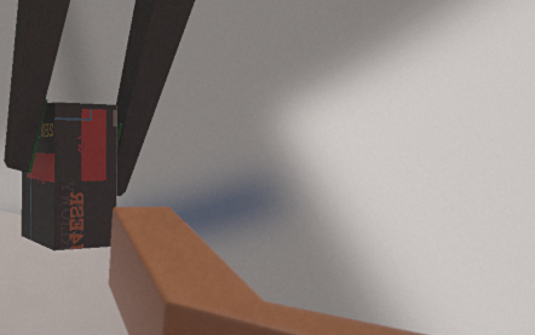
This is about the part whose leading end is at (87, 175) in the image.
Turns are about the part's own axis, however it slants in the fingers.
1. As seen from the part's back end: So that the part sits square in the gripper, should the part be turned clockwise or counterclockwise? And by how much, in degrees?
Counterclockwise, 14°
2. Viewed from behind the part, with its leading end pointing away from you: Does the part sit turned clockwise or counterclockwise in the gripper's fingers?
Clockwise
